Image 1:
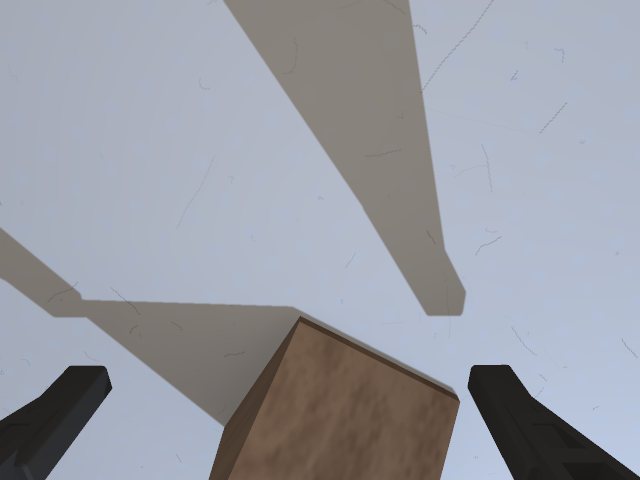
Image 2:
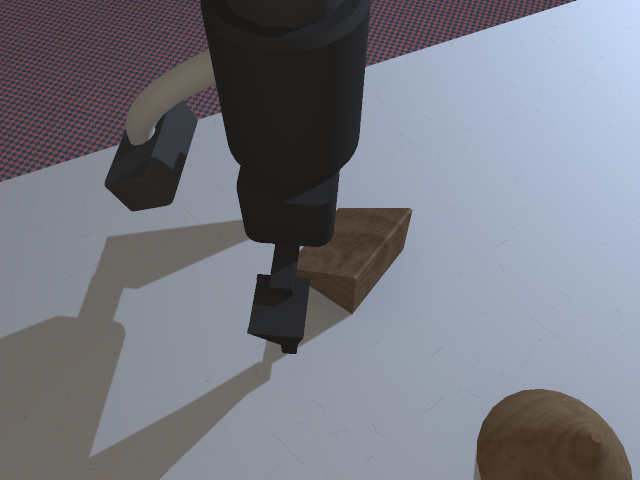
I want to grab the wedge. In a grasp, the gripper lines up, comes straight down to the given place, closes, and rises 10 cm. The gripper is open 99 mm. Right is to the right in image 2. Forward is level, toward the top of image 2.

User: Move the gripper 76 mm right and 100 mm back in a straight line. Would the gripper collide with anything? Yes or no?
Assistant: Yes
